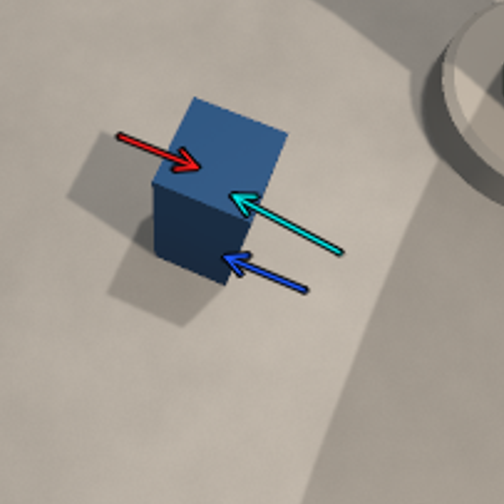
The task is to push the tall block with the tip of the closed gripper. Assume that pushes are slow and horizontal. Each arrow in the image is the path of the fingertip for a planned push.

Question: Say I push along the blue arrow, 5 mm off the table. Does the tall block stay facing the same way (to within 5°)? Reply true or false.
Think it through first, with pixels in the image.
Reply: The push goes from (304, 290) to (225, 257).
In the image, it goes mostly left.
The center of mass is at (211, 203). Projected to the push's height, it's at (205, 233).
The push's line passes below the center of mass.
Pushing left, below the center of mass, turns it clockwise.
Answer: false
